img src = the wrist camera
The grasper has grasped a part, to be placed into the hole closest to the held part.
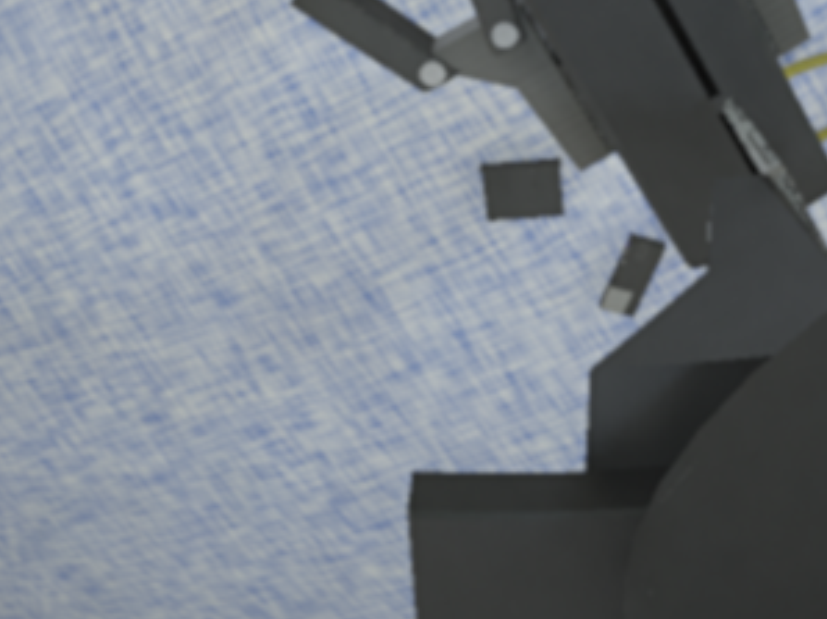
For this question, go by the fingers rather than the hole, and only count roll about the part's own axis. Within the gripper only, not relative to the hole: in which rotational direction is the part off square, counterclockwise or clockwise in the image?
Counterclockwise

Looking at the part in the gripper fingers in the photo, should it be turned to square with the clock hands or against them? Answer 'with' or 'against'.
with

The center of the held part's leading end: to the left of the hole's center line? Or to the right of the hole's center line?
left

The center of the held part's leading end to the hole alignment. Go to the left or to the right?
right

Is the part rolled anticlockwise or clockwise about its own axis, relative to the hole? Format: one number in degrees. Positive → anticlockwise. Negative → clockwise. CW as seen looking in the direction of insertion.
1.0

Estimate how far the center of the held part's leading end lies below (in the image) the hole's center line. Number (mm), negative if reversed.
-5.5

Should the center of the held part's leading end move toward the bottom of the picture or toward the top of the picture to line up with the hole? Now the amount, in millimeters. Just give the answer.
down, 5.5 mm
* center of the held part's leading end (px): (757, 154)
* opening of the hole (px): (752, 161)
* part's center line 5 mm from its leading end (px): (765, 165)
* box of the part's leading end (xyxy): [721, 97, 792, 207]
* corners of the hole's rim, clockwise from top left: (717, 114), (729, 107), (784, 206), (773, 213)
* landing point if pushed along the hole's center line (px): (744, 135)
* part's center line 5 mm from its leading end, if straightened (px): (765, 165)
